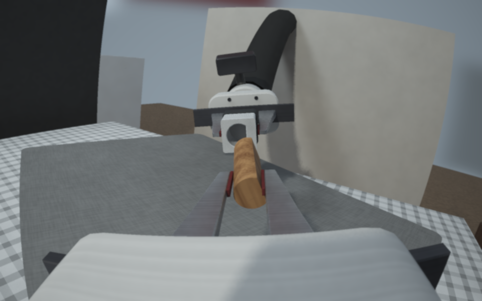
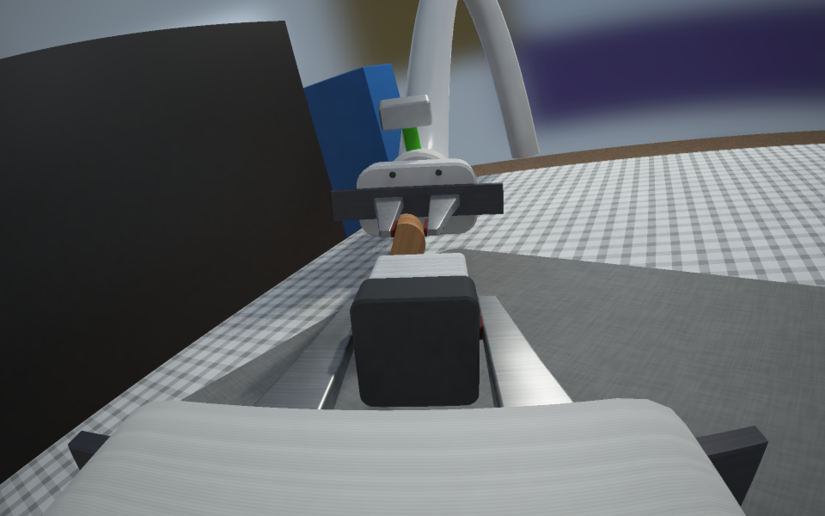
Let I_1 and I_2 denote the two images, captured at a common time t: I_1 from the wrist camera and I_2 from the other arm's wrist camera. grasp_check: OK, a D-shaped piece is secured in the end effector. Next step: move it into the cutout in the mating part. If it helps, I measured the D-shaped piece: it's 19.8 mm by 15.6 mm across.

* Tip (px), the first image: (248, 150)
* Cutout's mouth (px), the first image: (238, 135)
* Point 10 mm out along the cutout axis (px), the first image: (238, 138)
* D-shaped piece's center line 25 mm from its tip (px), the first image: (249, 167)
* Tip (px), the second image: (404, 244)
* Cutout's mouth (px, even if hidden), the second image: (422, 296)
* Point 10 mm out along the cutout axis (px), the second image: (423, 286)
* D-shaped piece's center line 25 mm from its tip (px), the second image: (405, 237)
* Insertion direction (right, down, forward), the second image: [-0.05, 0.30, -0.95]
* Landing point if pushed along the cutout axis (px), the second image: (393, 286)
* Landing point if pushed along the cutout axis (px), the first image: (249, 131)
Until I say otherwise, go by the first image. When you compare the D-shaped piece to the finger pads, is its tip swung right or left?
Left
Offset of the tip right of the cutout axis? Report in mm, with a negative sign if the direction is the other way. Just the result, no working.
9.8
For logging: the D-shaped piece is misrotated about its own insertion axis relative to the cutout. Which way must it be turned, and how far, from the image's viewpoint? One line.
clockwise 17 degrees
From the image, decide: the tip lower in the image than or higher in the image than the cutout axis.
Higher
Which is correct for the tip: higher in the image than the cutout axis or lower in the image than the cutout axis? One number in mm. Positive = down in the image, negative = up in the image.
-4.5
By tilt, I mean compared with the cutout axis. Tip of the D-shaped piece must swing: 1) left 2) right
2
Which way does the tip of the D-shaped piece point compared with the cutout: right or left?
Left
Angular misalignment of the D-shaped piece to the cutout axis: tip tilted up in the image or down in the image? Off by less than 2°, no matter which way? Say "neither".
Up
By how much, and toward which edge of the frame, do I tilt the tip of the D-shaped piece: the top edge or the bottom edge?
7° toward the bottom edge
